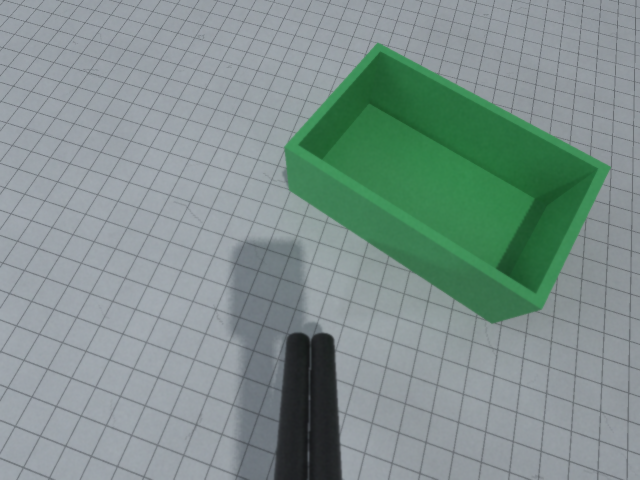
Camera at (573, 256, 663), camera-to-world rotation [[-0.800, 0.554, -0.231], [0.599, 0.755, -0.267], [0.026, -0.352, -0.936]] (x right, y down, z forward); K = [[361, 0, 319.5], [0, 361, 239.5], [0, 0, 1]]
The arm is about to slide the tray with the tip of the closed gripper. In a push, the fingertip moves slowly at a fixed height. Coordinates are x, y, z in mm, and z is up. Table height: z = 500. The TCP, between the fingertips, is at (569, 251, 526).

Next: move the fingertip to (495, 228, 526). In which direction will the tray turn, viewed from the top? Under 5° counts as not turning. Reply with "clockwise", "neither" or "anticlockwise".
neither

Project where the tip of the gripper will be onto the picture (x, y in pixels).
(419, 201)

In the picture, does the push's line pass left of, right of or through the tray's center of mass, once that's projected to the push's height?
Through it

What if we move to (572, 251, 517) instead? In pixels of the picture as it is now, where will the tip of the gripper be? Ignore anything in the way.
(304, 360)

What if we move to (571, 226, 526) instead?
(267, 301)

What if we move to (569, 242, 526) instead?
(297, 336)

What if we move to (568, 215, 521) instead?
(259, 279)
